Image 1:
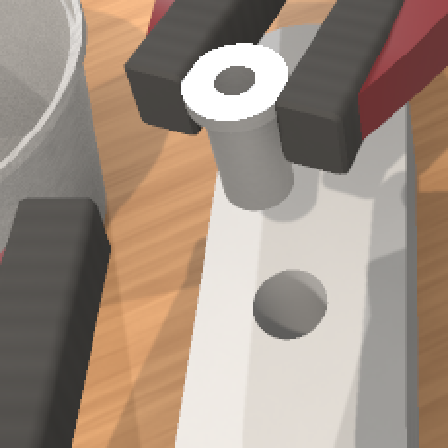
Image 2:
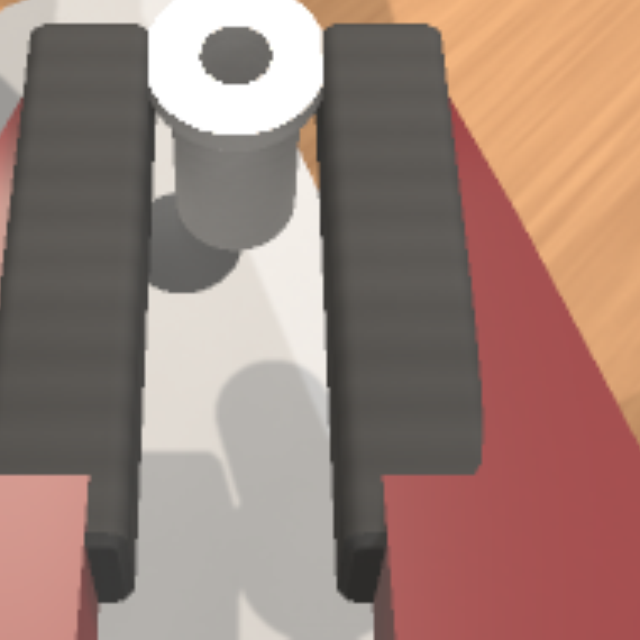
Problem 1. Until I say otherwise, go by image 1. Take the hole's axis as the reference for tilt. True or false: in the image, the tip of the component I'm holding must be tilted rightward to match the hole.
True
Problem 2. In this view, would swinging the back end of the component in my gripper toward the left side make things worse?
No
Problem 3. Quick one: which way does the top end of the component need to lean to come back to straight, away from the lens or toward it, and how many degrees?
Toward the lens, 4°
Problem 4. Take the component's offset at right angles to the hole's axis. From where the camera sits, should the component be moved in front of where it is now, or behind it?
in front
